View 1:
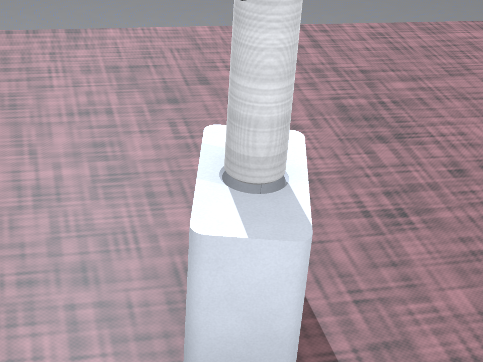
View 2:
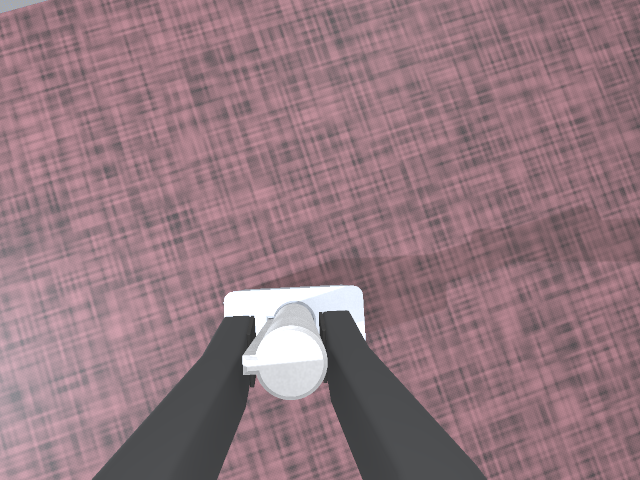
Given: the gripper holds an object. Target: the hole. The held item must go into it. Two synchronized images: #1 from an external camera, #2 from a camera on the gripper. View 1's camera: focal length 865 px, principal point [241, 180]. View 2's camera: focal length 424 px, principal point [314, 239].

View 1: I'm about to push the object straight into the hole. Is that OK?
Yes. It's lined up and straight, so push it straight in.
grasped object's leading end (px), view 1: [254, 171]
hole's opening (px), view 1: [254, 176]
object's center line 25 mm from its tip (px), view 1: [260, 100]
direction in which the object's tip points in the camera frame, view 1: [-0.06, 0.87, 0.49]
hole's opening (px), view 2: [294, 322]
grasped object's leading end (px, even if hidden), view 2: [293, 322]
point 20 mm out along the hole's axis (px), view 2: [294, 326]
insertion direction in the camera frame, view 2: [-0.04, 0.10, 0.99]
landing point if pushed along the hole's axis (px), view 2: [293, 322]
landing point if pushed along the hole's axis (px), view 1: [254, 175]
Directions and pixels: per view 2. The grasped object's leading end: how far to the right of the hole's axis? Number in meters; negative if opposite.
-0.0003
